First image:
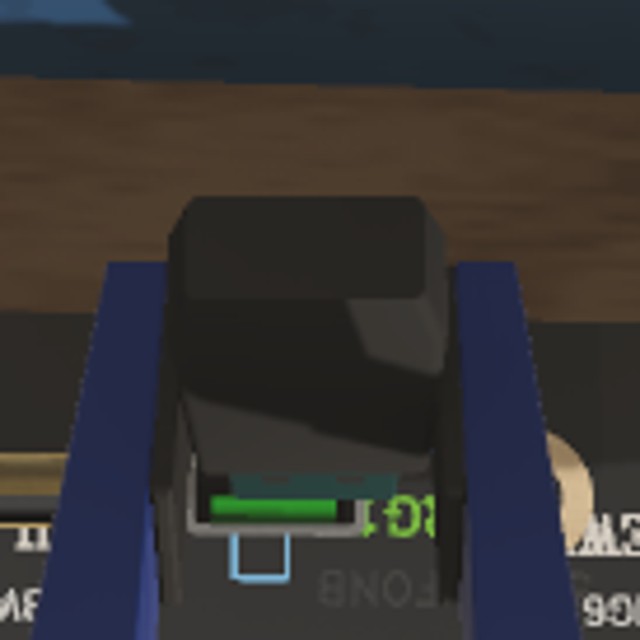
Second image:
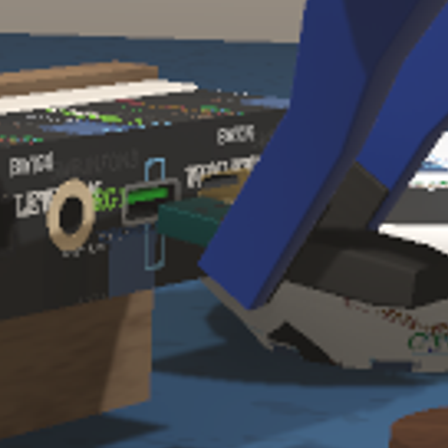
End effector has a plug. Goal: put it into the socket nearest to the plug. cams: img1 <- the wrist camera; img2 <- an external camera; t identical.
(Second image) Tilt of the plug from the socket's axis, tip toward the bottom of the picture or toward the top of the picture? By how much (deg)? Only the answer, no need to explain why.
Up, 6.0°
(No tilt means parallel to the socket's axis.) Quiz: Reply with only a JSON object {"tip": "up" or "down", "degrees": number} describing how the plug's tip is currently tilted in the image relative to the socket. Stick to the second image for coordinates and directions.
{"tip": "up", "degrees": 6.0}
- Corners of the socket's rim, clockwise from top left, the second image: (126, 190), (175, 182), (175, 212), (125, 221)
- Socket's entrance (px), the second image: (151, 201)
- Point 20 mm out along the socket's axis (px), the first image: (285, 453)
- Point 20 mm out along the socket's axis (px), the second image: (255, 216)
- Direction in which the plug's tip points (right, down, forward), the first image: [0.00, 0.34, 0.94]
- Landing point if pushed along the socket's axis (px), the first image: (309, 483)
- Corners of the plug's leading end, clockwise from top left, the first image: (233, 440), (396, 440), (396, 499), (232, 499)
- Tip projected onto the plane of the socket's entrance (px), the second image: (140, 208)
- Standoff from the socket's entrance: 7.4 mm
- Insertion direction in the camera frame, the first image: [-0.06, 0.23, 0.97]
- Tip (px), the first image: (314, 469)
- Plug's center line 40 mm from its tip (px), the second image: (402, 275)
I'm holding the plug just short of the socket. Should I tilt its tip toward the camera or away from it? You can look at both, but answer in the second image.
Away from the camera.
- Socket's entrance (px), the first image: (275, 493)
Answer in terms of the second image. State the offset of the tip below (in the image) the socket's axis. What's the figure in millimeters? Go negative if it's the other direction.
1.3
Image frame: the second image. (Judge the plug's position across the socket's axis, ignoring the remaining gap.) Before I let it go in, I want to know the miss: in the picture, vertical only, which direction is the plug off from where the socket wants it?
Down
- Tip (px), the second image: (178, 214)
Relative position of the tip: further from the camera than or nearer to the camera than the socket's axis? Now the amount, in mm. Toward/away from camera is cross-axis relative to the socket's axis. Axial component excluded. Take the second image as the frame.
Nearer, 2.4 mm
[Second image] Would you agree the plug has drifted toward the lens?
Yes
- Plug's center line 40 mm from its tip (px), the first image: (306, 281)
